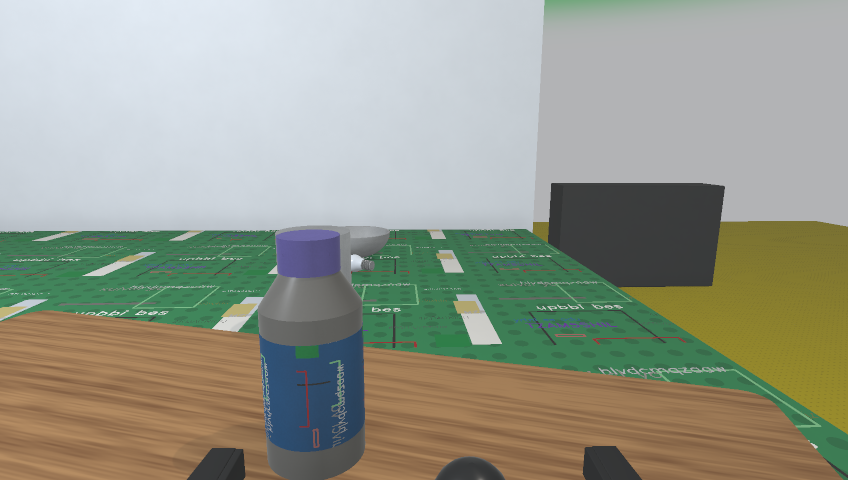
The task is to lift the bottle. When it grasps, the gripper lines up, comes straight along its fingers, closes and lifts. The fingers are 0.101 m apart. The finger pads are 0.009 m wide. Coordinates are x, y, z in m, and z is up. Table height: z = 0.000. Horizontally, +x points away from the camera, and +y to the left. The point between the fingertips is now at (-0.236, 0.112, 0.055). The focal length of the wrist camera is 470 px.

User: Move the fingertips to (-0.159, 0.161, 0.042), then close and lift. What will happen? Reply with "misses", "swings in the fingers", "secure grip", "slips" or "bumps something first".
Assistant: secure grip

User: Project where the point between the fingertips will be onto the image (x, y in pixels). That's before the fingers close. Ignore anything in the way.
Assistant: (312, 375)

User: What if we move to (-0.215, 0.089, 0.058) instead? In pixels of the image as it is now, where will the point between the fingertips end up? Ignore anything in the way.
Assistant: (482, 412)

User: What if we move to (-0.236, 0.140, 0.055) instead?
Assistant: (320, 460)
